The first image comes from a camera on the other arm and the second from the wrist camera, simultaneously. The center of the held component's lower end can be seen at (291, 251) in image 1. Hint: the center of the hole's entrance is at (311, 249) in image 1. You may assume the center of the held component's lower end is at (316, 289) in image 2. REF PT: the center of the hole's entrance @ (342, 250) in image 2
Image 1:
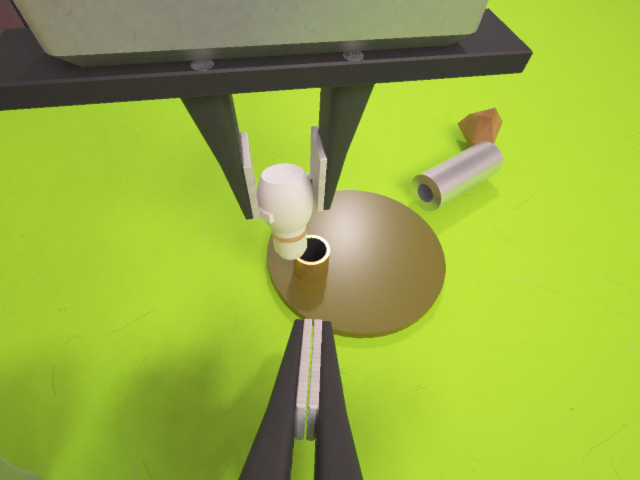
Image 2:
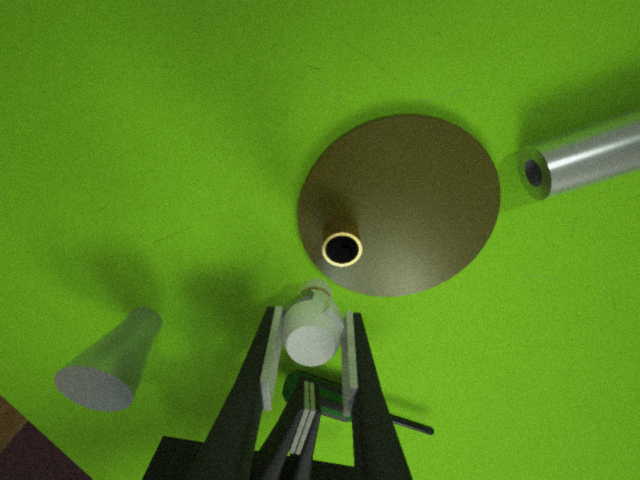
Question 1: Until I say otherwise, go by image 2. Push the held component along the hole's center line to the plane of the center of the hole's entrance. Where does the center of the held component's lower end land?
(317, 268)
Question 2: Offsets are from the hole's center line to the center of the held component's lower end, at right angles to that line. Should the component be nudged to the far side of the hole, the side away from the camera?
No
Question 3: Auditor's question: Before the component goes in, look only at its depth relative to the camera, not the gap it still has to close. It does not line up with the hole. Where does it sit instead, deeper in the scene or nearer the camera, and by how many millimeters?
Deeper in the scene, 10 mm
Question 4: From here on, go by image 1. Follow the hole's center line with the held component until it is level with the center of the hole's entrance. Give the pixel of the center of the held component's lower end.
(292, 271)
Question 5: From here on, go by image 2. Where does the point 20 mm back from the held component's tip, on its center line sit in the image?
(313, 315)
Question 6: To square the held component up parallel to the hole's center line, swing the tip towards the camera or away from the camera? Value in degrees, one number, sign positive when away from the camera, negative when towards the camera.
-12
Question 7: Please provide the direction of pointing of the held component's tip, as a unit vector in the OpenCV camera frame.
[0.03, -0.32, 0.95]
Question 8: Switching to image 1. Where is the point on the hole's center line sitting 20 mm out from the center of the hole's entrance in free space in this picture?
(311, 221)
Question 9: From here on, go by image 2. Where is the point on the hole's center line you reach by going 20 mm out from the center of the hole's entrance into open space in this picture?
(343, 276)
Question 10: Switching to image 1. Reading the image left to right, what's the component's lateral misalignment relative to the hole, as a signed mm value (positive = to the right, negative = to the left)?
-9 mm
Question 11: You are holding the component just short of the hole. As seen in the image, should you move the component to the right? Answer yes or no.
Yes
